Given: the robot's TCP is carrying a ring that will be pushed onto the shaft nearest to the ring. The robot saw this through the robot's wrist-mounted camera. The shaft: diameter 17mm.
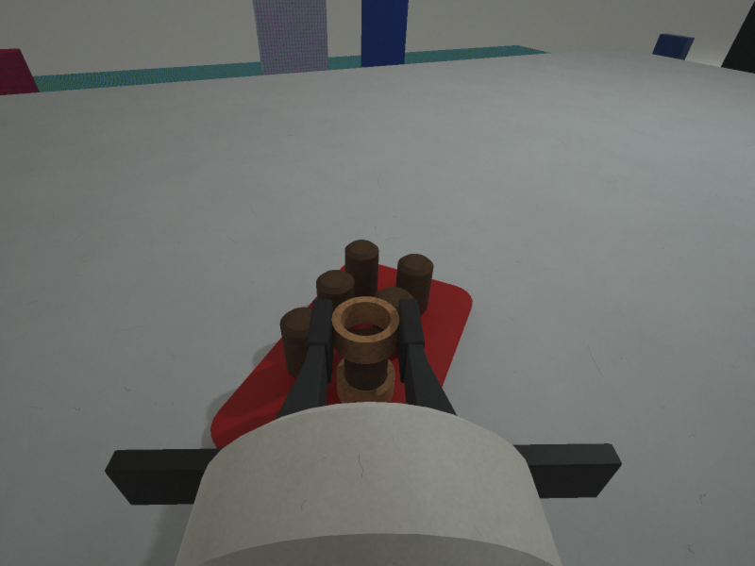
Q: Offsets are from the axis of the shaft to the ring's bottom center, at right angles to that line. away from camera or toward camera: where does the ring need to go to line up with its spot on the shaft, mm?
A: away from camera, 1 mm
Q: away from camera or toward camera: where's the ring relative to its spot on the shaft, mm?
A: toward camera, 1 mm
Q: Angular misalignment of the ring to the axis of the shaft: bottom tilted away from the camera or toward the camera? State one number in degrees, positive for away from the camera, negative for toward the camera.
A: -1
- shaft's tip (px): (366, 340)
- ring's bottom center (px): (365, 339)
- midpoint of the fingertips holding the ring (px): (365, 319)
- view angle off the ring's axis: 44 degrees
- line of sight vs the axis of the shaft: 43 degrees
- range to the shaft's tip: 15.0 cm
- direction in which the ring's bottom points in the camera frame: [-0.01, 0.78, 0.62]
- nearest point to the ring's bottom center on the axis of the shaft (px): (366, 337)
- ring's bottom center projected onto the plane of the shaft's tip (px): (365, 343)
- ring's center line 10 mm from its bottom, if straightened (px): (365, 320)
